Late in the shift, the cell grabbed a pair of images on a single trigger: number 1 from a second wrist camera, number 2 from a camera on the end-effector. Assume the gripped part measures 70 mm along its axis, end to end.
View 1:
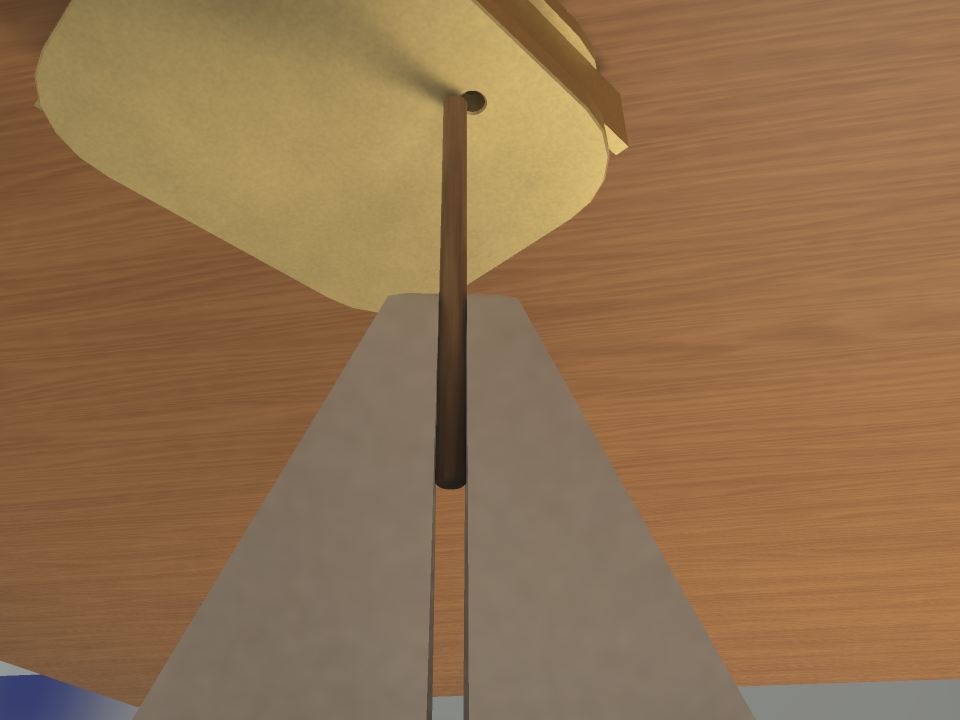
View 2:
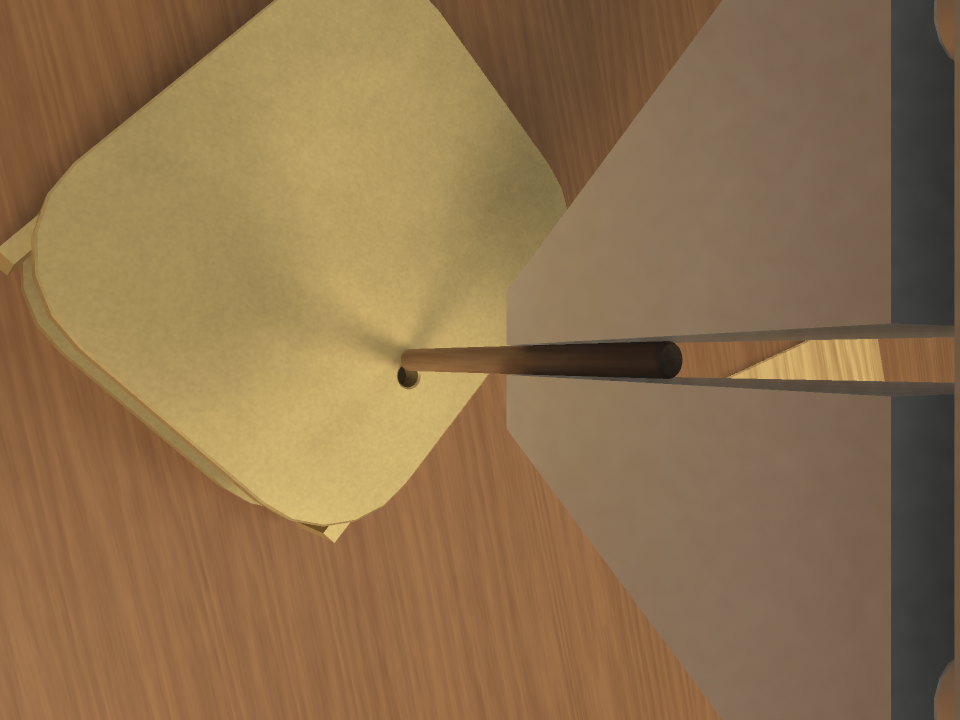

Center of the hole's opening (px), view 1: [472, 102]
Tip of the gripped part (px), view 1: [455, 102]
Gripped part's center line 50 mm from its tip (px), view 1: [452, 354]
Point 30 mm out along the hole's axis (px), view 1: [470, 228]
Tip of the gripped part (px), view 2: [410, 359]
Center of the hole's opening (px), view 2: [408, 375]
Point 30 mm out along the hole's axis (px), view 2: [503, 376]
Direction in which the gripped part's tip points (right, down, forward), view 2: [-0.49, 0.00, 0.87]
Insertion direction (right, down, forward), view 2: [-0.57, 0.01, 0.82]
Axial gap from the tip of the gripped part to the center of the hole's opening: 0 mm
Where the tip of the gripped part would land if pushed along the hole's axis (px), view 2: [409, 360]
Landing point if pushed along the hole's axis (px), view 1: [455, 101]
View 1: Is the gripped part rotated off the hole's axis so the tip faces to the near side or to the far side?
Near side
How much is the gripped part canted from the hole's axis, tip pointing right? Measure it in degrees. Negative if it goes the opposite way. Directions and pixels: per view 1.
-1
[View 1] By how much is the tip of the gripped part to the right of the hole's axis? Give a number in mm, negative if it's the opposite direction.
-3
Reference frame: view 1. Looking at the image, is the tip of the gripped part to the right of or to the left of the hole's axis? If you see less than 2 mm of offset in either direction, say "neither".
Left
